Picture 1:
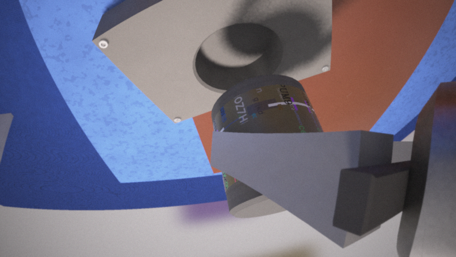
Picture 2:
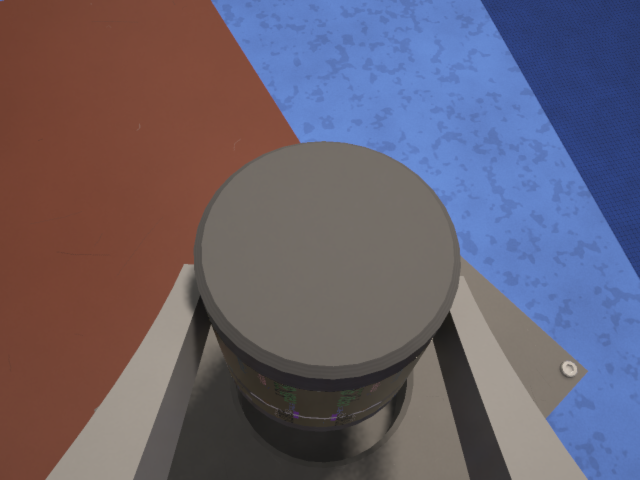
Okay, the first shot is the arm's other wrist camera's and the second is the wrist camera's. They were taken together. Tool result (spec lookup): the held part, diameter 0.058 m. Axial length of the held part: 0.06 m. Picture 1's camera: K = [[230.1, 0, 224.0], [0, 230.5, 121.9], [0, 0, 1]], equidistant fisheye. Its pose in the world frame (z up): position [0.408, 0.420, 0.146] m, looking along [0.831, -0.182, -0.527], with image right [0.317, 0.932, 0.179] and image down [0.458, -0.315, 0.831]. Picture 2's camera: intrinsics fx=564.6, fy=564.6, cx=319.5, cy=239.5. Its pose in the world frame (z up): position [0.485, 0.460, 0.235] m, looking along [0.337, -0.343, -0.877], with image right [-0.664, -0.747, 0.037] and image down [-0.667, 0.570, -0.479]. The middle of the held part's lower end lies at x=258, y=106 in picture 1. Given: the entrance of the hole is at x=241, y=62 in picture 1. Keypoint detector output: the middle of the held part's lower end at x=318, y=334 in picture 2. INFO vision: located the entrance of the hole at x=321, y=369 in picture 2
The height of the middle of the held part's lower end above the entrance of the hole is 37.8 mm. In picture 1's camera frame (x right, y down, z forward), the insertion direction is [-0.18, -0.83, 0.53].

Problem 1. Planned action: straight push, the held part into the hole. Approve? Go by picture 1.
Yes. It's lined up and straight, so slide it straight in.

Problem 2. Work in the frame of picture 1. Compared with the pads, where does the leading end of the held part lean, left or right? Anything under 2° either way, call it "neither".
neither

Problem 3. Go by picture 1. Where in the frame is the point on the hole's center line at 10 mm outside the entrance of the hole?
x=244, y=72

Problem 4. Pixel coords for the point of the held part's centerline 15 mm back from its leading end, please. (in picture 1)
x=265, y=127

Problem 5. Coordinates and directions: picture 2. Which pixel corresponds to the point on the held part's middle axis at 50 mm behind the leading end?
x=326, y=262

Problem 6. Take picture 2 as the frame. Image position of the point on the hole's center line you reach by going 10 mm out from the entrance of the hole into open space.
x=323, y=361

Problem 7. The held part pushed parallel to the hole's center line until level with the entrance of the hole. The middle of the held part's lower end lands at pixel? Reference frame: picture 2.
x=315, y=368

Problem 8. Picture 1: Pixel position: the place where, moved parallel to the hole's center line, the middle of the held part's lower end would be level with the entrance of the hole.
x=244, y=63
